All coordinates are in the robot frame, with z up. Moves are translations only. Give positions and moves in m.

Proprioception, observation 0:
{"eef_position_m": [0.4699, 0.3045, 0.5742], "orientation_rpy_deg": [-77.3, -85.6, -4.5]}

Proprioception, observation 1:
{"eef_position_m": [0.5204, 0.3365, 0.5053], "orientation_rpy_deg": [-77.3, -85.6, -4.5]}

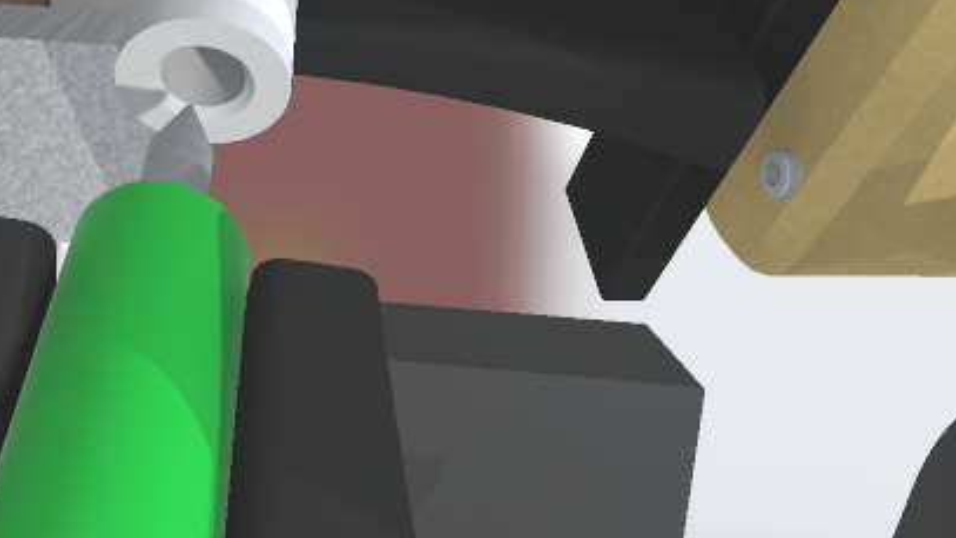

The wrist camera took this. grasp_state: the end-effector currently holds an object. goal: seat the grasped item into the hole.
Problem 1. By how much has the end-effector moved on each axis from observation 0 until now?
[0.0505, 0.0320, -0.0689]
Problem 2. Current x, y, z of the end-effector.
[0.5204, 0.3365, 0.5053]
